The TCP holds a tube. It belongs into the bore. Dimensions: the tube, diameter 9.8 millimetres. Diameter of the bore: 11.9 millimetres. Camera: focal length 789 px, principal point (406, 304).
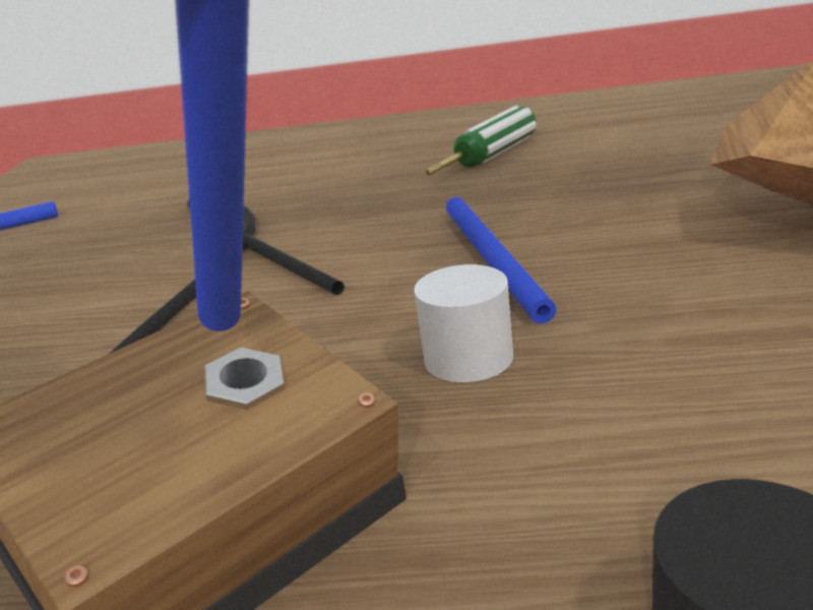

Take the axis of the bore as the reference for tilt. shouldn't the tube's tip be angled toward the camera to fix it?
yes

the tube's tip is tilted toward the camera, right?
no

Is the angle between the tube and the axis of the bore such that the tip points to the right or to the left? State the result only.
left

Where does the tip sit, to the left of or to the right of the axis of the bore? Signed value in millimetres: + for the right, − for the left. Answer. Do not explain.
-3.4

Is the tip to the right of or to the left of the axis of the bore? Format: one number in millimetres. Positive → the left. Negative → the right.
3.4

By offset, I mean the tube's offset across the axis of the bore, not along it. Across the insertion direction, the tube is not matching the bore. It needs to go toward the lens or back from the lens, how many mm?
Back from the lens, 1.5 mm.

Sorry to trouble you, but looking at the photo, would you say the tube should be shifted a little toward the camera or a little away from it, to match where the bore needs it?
away

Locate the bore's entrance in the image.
(243, 373)

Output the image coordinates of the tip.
(219, 312)

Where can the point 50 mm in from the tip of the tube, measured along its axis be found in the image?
(216, 181)

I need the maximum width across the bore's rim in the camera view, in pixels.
48 px

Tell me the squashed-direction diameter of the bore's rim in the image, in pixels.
30 px

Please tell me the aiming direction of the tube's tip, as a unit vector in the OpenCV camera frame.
[-0.19, 0.48, 0.86]

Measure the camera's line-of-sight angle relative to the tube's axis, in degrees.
28 degrees

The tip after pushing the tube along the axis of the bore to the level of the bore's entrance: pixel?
(230, 379)
